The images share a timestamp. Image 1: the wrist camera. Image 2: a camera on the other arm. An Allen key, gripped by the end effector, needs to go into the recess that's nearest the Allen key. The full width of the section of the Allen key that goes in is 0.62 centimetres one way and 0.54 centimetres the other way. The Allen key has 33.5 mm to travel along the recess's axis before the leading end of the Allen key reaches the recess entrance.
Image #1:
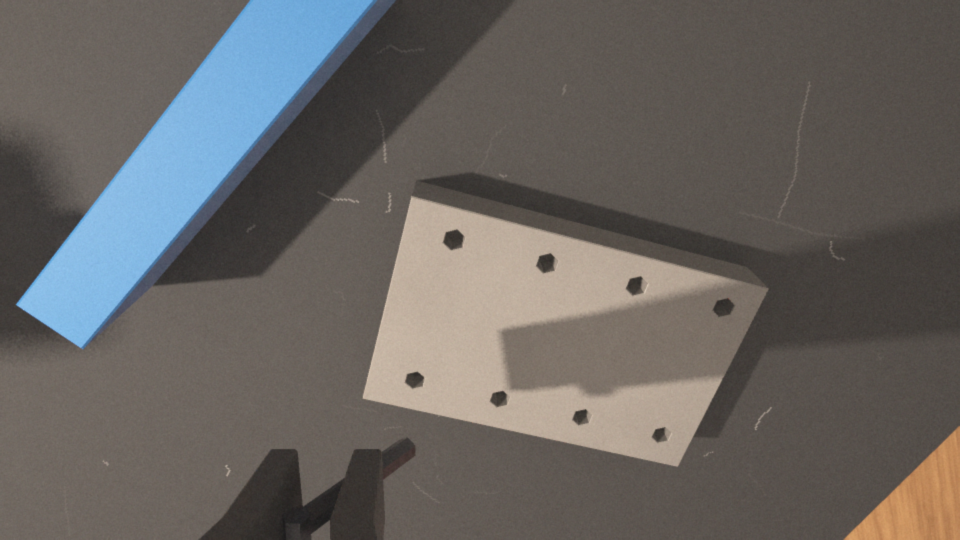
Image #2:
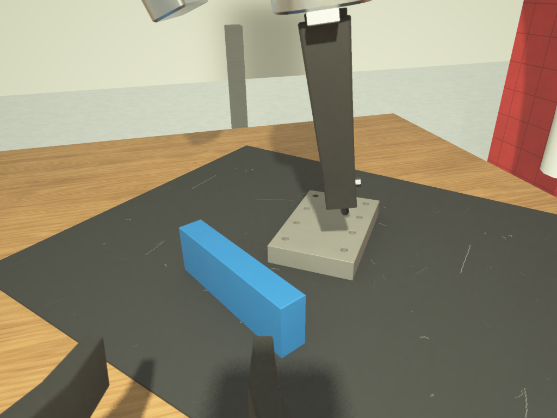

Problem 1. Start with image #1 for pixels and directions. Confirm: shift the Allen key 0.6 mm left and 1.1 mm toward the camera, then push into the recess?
No. That move goes the wrong way. Tilt the Allen key's tail end 33 degrees right and 4 degrees away from the camera, pivoting on its tip. Roll it 16 degrees clockwise, as seen from its tail end. Shift the Allen key 0.6 mm left and 1.1 mm away from the camera. Then push it straight in.
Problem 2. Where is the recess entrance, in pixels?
[415, 380]
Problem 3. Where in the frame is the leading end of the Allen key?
[408, 446]
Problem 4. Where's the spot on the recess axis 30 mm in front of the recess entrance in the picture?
[406, 441]
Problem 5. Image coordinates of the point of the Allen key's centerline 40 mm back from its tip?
[296, 527]
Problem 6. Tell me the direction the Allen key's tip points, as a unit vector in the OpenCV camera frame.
[0.52, -0.20, 0.83]
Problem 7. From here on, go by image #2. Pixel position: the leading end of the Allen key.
[345, 212]
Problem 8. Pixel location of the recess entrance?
[343, 249]
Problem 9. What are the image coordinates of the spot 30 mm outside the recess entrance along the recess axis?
[346, 216]
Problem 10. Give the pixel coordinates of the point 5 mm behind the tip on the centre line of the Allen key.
[344, 209]
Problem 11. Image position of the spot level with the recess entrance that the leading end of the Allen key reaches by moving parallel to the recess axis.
[342, 249]
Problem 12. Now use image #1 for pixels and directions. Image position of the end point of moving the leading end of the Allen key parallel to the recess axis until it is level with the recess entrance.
[417, 377]
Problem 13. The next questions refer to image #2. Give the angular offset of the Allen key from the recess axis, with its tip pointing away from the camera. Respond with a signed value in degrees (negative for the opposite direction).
33
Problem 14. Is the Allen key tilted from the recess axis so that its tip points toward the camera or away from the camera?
Away
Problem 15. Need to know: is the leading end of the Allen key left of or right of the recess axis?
Left
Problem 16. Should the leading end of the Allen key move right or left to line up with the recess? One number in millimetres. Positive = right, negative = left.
1.0
